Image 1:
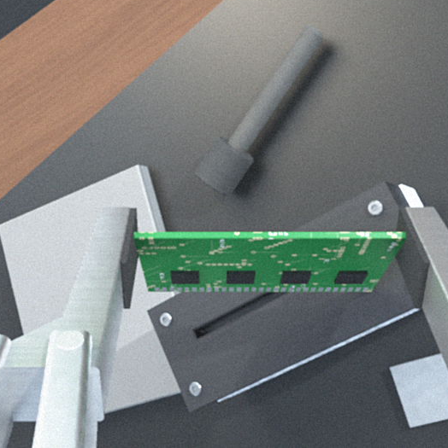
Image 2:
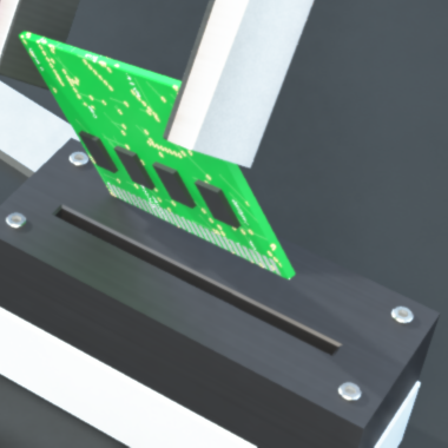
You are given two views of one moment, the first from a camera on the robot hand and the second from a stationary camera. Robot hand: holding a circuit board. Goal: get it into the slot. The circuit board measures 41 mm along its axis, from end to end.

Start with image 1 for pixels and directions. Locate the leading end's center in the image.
(259, 289)
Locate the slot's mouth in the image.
(279, 291)
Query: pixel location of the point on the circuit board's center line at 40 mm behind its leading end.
(270, 235)
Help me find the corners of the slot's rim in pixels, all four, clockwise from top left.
(192, 330), (371, 238), (376, 247), (196, 339)
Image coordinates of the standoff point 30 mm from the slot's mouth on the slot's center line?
(236, 297)
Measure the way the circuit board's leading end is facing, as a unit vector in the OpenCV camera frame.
[0.00, 0.39, 0.92]
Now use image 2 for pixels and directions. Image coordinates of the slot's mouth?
(191, 276)
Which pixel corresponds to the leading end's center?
(195, 231)
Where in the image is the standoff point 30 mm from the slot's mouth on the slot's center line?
(209, 162)
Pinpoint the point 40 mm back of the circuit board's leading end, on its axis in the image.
(98, 60)
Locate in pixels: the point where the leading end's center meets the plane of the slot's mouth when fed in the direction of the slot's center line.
(187, 281)
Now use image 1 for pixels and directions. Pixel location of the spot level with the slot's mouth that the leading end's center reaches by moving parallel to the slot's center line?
(277, 286)
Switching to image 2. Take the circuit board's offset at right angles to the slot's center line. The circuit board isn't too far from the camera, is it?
No, it isn't.
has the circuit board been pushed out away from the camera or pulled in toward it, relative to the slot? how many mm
pulled in toward the camera, 1 mm
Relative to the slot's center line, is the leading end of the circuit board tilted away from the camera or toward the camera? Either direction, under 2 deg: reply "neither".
Toward
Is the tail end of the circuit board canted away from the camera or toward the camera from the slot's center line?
Away
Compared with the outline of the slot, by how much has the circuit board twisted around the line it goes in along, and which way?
Clockwise, 22°.
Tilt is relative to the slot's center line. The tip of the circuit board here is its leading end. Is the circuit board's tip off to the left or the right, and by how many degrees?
The right, 32°
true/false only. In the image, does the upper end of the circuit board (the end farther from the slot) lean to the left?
true
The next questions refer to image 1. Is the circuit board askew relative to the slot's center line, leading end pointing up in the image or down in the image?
Down
